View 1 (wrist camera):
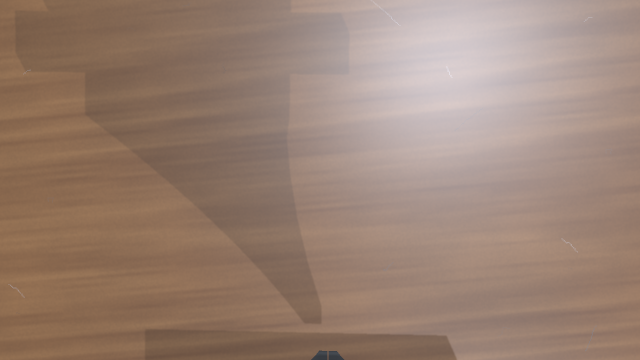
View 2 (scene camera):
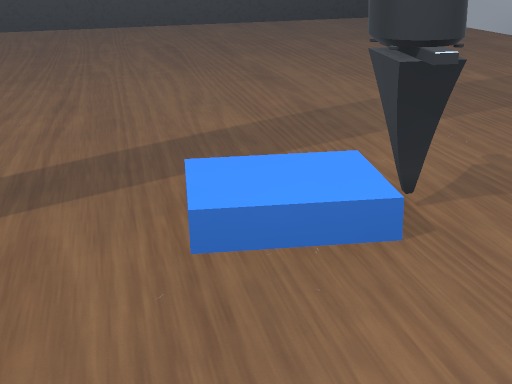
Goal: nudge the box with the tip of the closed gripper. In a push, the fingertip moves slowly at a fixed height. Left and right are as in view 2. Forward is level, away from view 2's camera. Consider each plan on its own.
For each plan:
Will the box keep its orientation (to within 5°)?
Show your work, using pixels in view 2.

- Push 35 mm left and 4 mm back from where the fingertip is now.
Center of mass: [283, 196]
Path: [407, 192] to [343, 196]
The line of the push goes through the center of mass.
That leaves almost no lever to turn it.
Answer: Yes

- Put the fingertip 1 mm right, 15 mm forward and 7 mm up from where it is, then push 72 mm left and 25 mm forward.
Center of mass: [283, 196]
Path: [404, 172] to [274, 162]
Looking along the push, its line passes 45 mm right of the center of mass.
Pushing on the right turns it counterclockwise.
Answer: No

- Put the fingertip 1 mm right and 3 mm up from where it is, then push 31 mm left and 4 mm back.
Center of mass: [283, 196]
Path: [410, 187] to [352, 190]
The line of the push goes through the center of mass.
That leaves almost no lever to turn it.
Answer: Yes
